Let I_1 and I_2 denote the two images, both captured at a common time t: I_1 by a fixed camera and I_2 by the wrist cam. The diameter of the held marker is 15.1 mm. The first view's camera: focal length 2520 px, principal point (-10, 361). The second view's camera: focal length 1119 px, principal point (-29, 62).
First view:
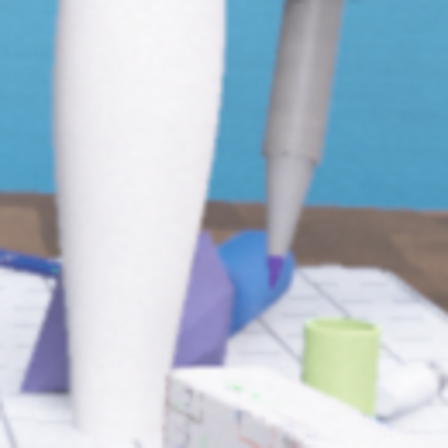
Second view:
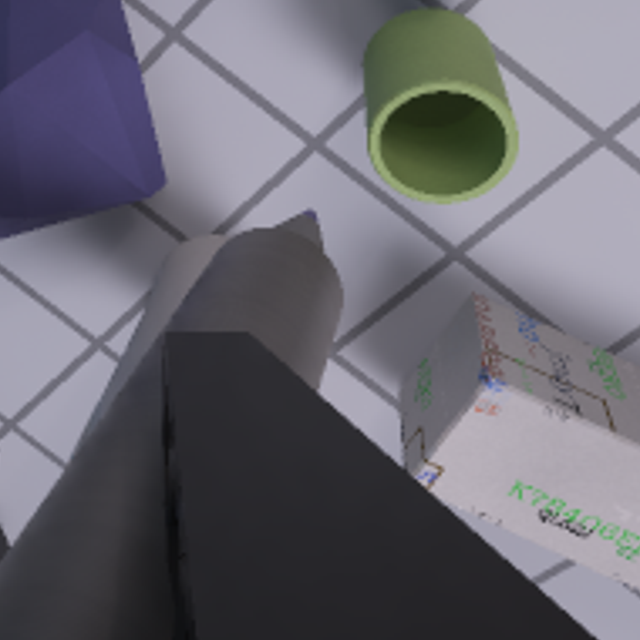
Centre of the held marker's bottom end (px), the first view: (271, 288)
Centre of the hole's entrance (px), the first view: (343, 324)
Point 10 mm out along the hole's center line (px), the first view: (346, 285)
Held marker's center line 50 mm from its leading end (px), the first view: (300, 93)
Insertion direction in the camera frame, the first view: [-0.05, 0.98, 0.21]
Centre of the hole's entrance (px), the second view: (441, 144)
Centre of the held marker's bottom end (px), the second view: (311, 214)
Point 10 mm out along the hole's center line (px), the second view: (448, 180)
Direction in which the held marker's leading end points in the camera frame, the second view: [0.40, -0.14, 0.90]
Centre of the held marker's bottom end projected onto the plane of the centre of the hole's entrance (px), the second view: (311, 188)
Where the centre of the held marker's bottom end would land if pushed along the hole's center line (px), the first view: (269, 316)

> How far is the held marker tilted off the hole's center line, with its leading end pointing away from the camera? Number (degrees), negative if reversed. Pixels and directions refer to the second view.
16

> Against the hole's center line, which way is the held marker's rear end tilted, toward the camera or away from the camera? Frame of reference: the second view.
Toward

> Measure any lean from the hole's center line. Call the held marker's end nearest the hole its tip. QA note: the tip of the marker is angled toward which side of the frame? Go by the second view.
Right

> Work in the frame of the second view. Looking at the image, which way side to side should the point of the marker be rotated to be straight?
Left

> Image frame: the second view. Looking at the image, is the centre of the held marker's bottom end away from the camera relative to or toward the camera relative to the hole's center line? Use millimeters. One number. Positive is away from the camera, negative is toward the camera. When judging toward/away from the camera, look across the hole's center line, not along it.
6.5

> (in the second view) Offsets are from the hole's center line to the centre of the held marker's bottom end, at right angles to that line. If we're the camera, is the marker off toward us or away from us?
away from us

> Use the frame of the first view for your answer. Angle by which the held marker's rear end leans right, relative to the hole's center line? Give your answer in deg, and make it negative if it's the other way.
4

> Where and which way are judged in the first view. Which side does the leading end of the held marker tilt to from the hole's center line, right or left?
Left
